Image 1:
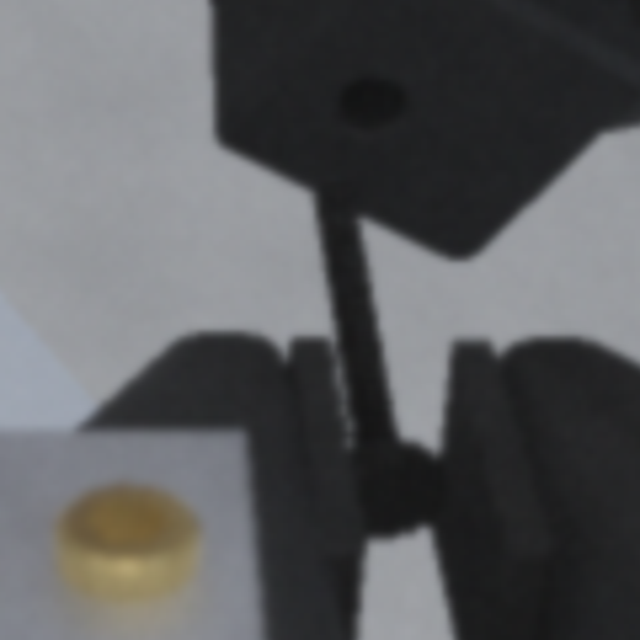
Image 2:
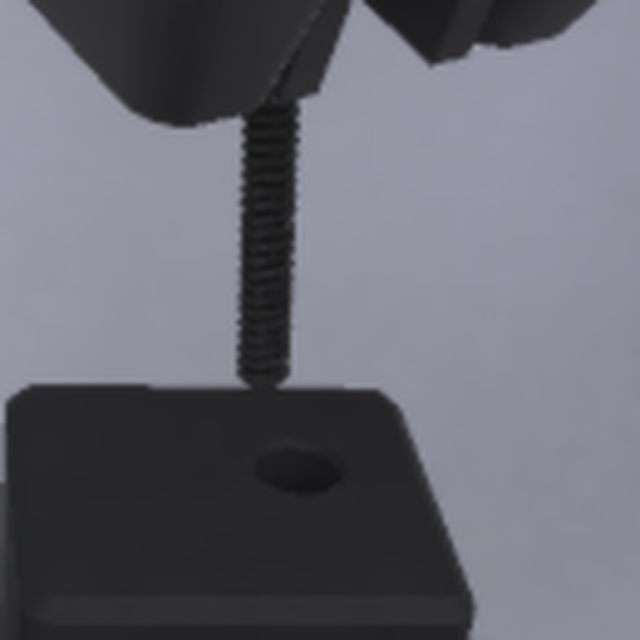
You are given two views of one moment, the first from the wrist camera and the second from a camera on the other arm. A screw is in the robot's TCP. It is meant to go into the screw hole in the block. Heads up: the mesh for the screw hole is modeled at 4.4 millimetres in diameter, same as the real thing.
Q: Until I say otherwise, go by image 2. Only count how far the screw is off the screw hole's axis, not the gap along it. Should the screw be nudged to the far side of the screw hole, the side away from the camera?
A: No
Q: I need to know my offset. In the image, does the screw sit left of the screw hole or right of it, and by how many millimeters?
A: Left of it, 2.5 mm
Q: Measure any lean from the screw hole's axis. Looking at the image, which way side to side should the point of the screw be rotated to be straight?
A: Left
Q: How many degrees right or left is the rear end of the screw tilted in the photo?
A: 5° left.
